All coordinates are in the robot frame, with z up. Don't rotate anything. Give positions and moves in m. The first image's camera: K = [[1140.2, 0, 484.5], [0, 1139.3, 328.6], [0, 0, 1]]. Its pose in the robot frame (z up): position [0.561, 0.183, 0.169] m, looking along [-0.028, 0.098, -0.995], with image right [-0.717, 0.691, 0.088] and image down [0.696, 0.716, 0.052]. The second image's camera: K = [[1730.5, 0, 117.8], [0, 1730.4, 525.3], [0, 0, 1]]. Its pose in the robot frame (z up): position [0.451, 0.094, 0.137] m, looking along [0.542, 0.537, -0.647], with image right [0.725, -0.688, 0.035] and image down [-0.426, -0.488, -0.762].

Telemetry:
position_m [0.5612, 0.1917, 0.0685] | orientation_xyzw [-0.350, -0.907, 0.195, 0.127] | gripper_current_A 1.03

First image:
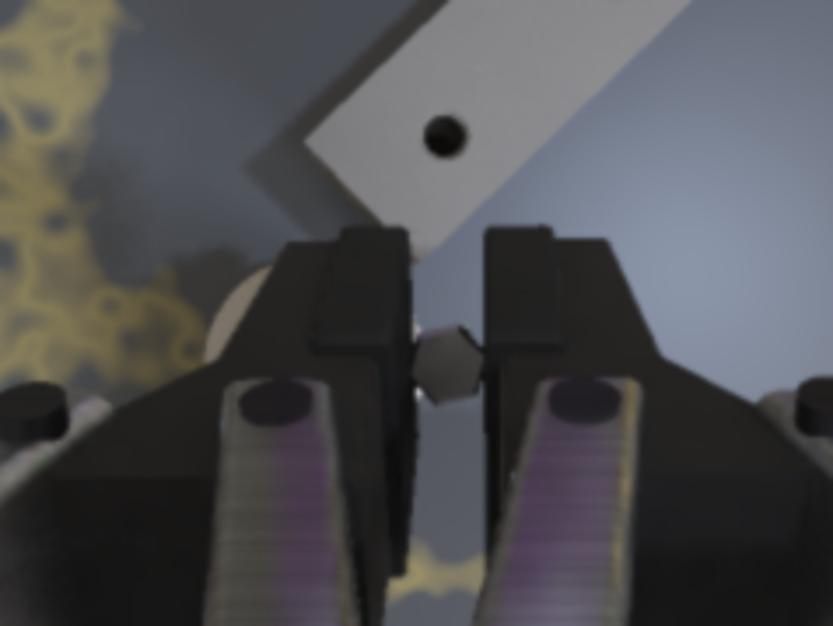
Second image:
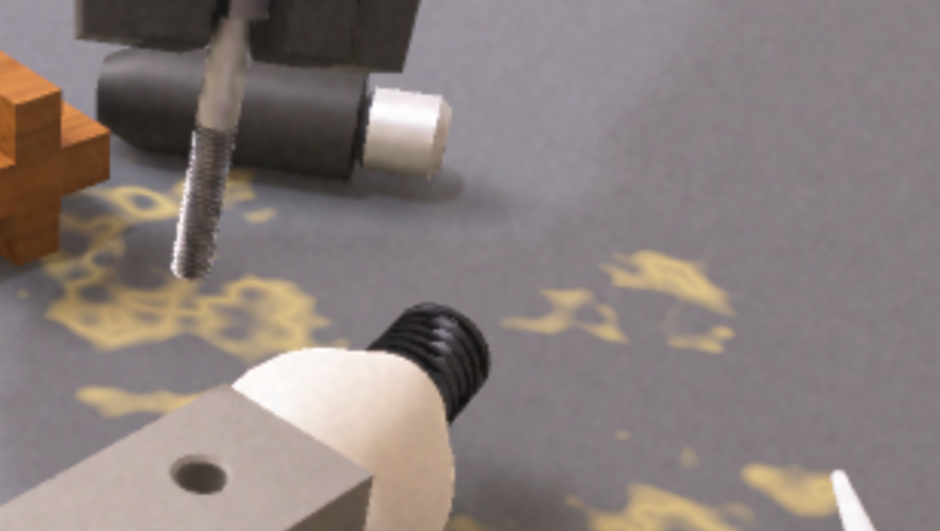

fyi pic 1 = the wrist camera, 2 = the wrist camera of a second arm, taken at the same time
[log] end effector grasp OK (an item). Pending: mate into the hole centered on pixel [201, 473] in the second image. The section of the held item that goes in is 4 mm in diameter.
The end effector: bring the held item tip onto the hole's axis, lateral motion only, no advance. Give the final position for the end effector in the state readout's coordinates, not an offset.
[0.5456, 0.1742, 0.0685]
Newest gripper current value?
1.03 A
